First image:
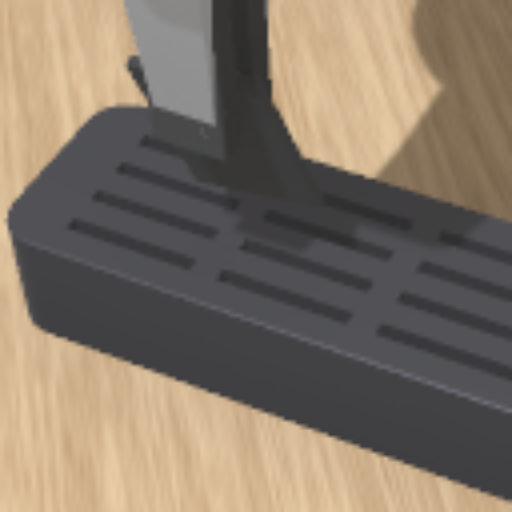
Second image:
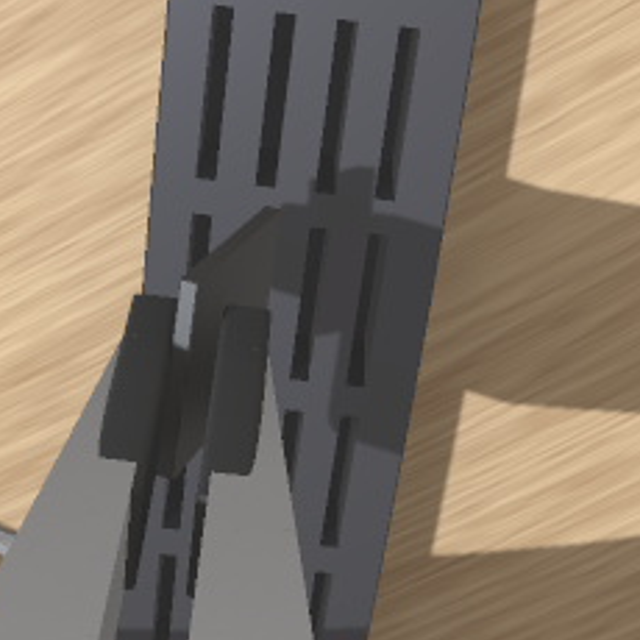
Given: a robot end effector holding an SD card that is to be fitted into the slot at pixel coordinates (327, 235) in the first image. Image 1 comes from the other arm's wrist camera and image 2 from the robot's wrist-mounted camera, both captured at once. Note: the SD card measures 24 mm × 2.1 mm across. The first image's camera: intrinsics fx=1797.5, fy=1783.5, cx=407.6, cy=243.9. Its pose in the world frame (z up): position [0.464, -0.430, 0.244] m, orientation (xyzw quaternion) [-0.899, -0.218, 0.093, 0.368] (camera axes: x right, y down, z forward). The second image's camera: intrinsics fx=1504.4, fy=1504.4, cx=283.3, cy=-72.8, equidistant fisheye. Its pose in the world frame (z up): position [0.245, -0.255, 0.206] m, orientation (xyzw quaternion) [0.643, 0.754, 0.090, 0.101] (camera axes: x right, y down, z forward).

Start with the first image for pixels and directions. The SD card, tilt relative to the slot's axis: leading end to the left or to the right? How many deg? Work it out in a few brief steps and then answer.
Leading end at [259, 189]
10 mm back along its center line: [239, 155]
If it were straight, that would be at [255, 145]
The difference has a component of 16.6 px to the left
At about 6.16 px/mm, that's 16.6 / 6.16 = 2.7 mm
Its back end leans asin(2.7 / 10) = 16° that way, so its leading end points to the right
Answer: 16 degrees right
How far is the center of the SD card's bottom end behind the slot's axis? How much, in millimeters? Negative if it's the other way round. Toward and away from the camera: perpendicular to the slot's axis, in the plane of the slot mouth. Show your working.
The first image: leading end at [259, 189], slot at [327, 235]
The second image: leading end at [261, 295], slot at [309, 306]
Let g be the gap along the axis, d the offset away from the first image's camera, and s the offset to the right in the first image
s ≈ -10.9 mm
In the first image it looks 8.2 mm out along the axis: 0.71 g + 0.71 d + 0.02 s = 8.2
In the second image it looks -6.2 mm across the axis (right is positive): 0.9 d + 0.43 s = -6.2
Solving: g = 13.5 mm, d = -1.7 mm
Answer: -1.7
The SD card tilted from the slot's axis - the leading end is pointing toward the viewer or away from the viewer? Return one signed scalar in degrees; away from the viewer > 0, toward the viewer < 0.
9
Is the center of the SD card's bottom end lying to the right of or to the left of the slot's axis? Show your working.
Leading end at [259, 189], slot at [327, 235]
Gap along the axis ≈ 13.5 mm
Pushed straight in, it lands at [265, 246]
Its miss has a component of 63.0 px to the left
Scale that way ≈ 5.8 px/mm
Offset = 63.0 / 5.8 = 10.9 mm
Answer: left
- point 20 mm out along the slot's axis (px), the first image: [322, 150]
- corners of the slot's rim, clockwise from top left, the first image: [268, 209], [395, 251], [388, 261], [260, 219]
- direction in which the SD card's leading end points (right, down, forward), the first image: [0.26, 0.55, 0.79]
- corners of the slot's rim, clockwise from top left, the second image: [310, 227], [330, 229], [308, 381], [289, 379]
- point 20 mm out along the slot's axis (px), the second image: [306, 384]
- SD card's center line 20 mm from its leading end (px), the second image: [211, 346]
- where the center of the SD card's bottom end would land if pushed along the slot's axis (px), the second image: [266, 246]
